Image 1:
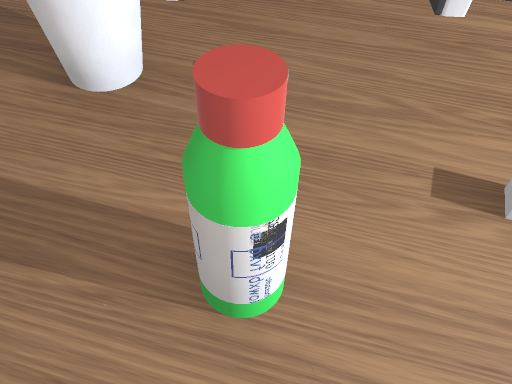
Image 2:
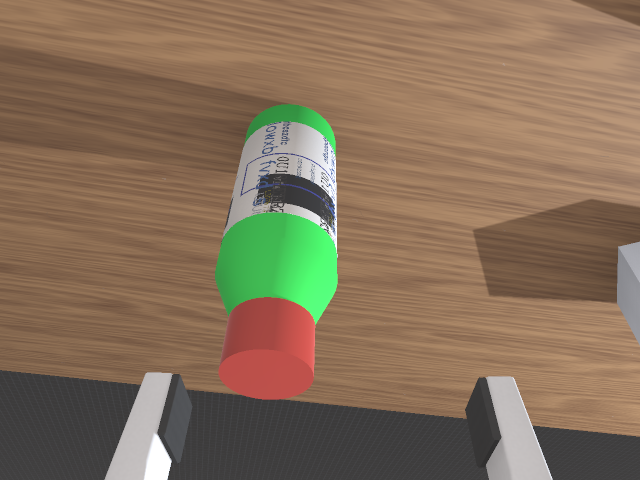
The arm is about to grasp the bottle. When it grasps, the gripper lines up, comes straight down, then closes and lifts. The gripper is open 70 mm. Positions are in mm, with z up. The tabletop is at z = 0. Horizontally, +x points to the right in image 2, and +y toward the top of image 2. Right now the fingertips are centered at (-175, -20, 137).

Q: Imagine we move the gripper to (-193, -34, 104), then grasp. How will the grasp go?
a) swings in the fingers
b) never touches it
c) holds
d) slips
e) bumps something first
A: c

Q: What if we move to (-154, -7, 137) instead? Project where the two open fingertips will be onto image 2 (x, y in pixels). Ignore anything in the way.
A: (264, 361) and (571, 365)

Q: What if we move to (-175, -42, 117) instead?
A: (214, 366) and (441, 369)

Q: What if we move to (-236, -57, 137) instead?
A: (8, 449) and (240, 452)

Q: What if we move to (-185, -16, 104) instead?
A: (172, 278) and (413, 280)
